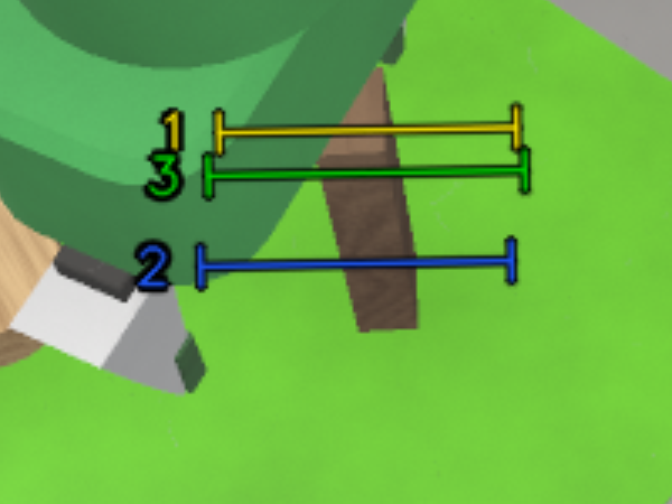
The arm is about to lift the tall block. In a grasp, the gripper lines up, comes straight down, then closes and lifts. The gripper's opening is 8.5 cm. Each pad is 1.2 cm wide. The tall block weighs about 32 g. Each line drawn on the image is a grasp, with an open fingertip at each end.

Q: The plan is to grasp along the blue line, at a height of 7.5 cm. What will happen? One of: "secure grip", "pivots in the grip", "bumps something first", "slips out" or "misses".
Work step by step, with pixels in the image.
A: Open fingertips: [200, 266] and [511, 260]
Way in: clear.
Between the pads: nothing. They close 0.9 cm to the side of it.
Answer: misses
